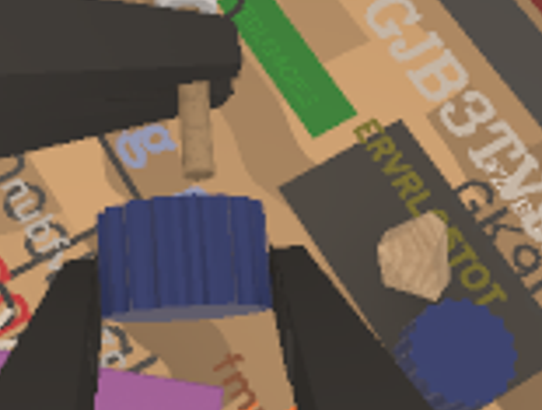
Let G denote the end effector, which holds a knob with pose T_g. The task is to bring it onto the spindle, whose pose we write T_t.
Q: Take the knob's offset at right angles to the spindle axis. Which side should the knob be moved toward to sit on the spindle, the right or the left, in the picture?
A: right

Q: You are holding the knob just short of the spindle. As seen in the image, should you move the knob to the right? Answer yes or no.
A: Yes

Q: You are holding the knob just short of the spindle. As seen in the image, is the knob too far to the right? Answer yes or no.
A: No

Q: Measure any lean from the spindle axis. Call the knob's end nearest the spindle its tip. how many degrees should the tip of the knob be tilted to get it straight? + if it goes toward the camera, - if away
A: -9°

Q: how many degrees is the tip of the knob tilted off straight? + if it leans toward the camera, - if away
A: +9°

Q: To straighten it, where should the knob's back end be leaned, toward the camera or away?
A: It should be leaned toward the camera.
